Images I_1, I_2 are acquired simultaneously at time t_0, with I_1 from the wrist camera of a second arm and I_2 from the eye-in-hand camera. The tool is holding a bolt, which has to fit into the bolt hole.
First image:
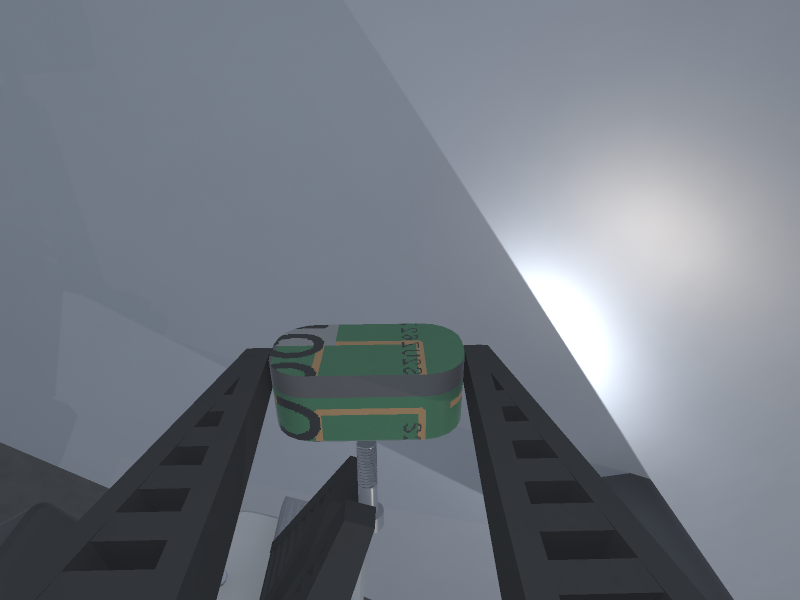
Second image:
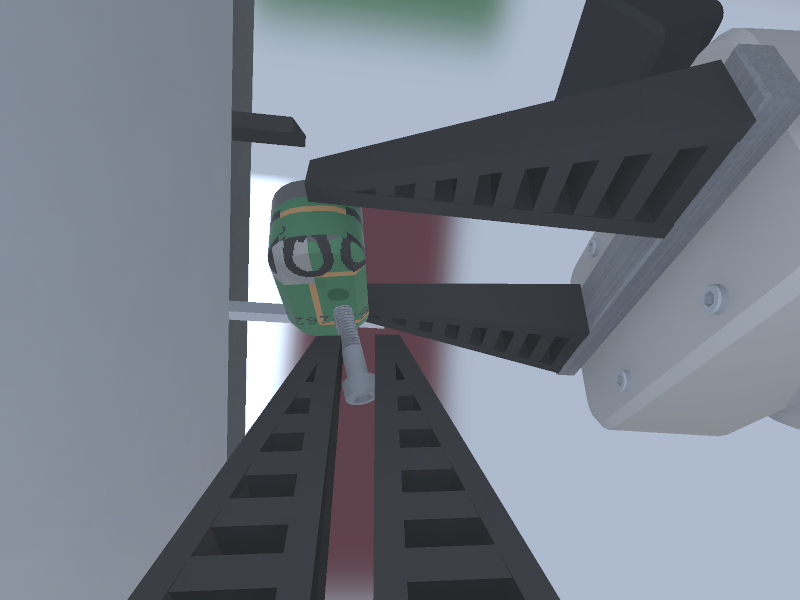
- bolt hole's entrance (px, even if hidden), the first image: (361, 427)
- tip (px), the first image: (366, 442)
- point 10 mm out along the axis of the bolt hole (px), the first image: (363, 466)
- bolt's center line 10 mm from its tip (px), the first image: (367, 487)
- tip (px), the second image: (342, 310)
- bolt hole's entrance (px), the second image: (338, 294)
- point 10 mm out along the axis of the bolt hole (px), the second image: (339, 339)
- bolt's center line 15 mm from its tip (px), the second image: (358, 378)
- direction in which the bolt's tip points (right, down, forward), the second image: [-0.26, -0.82, 0.51]
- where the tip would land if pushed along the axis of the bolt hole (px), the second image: (341, 296)
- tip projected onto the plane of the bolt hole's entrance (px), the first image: (365, 429)
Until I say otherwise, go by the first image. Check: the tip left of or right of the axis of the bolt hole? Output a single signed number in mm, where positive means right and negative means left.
0.7
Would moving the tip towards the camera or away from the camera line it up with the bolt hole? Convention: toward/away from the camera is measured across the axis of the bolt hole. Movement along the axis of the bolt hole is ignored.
away
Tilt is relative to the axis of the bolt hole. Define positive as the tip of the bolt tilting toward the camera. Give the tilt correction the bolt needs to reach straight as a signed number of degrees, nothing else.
10
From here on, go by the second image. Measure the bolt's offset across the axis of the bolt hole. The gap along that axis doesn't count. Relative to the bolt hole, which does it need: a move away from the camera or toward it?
toward
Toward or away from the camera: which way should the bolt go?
Toward the camera
